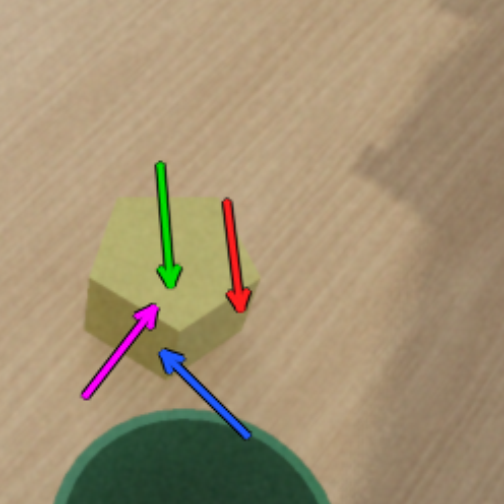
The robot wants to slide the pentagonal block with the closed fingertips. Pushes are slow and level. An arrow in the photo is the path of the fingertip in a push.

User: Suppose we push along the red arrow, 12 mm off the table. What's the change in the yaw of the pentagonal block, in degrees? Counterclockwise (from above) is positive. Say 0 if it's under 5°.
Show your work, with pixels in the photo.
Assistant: The push goes from [226, 202] to [240, 308].
In the photo, it goes mostly down.
The center of mass is at [166, 282]. Projected to the push's height, it's at [164, 293].
The push's line passes right of the center of mass.
Pushing down, right of the center of mass, turns it clockwise.
Answer: -46
